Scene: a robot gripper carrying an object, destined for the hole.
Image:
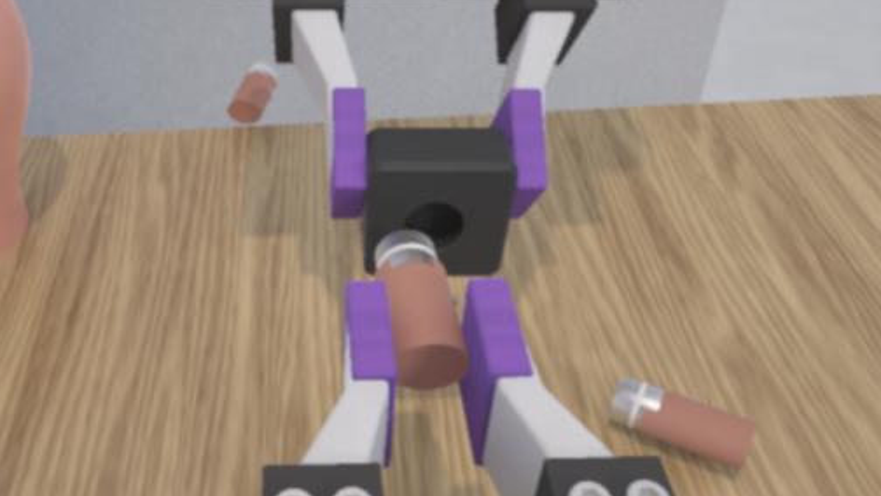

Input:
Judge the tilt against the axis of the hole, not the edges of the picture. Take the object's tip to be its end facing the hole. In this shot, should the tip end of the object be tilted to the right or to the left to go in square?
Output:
It should be tilted to the right.

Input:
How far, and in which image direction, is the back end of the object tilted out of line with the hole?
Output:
2° to the right

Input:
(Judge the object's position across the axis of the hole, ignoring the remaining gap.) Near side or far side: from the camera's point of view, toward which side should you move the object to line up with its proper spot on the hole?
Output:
Far side

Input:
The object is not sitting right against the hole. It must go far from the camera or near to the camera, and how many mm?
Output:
Far from the camera, by 2.3 mm.

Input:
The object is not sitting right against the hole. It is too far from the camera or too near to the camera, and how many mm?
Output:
Too near to the camera, by 2.3 mm.

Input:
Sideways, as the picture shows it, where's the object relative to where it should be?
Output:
Too far left

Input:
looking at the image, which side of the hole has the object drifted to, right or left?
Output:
left

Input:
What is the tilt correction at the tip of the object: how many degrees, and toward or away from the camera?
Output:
2° toward the camera

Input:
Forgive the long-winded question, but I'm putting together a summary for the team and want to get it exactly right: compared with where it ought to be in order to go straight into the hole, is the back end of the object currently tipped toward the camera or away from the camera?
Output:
Toward

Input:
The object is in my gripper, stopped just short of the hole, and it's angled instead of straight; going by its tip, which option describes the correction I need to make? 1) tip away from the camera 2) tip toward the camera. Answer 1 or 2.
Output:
2
